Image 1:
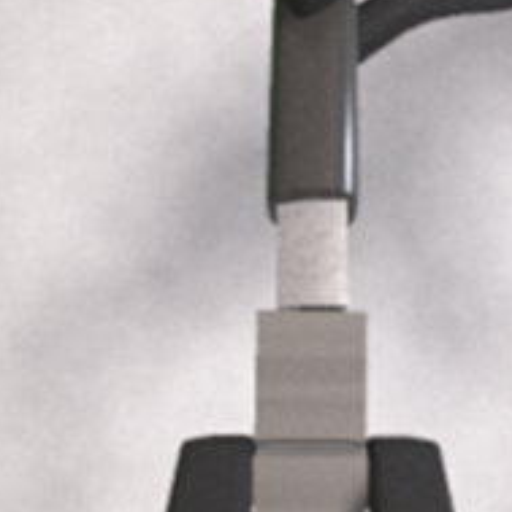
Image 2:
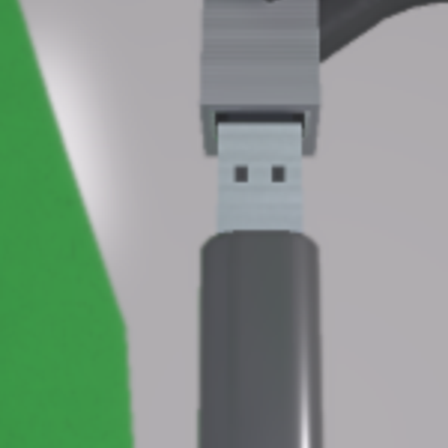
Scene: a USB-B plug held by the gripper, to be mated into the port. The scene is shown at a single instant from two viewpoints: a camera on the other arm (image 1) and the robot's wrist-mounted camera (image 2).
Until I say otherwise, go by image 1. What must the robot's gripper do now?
It's lined up and straight, so guide it straight in.
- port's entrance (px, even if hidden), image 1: [311, 326]
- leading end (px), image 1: [311, 318]
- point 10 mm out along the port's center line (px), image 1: [312, 238]
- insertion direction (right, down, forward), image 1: [0.00, 0.98, -0.20]
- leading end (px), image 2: [259, 139]
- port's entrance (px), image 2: [259, 131]
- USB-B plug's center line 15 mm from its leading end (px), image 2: [260, 278]
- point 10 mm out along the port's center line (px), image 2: [259, 221]
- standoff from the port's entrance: 0.9 mm
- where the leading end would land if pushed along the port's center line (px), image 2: [259, 131]
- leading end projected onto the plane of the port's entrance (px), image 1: [311, 326]
